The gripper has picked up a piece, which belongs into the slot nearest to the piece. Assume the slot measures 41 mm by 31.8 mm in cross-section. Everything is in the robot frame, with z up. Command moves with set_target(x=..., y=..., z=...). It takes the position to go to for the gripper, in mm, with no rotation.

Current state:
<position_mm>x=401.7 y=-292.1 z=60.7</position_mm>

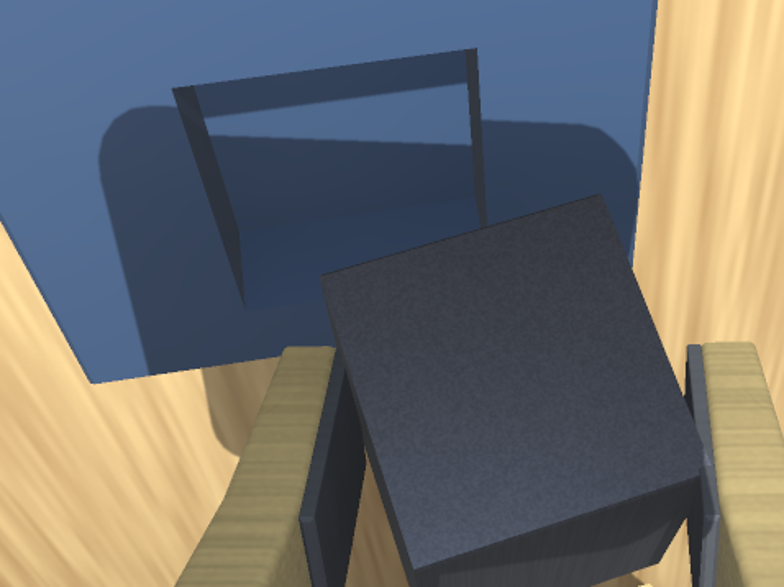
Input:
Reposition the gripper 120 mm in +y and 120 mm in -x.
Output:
set_target(x=281.7, y=-172.1, z=60.7)
